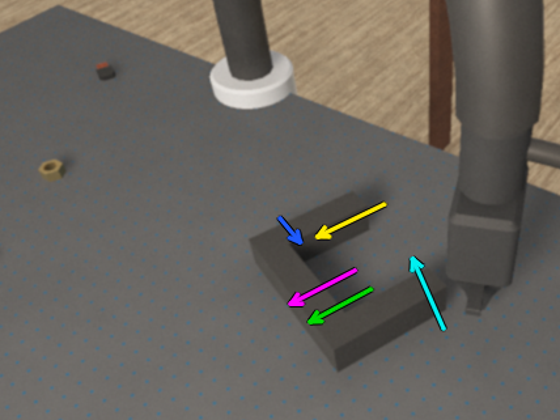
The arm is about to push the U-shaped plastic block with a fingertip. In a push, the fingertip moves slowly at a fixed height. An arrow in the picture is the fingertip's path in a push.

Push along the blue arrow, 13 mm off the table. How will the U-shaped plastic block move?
It slides along with almost no turn.
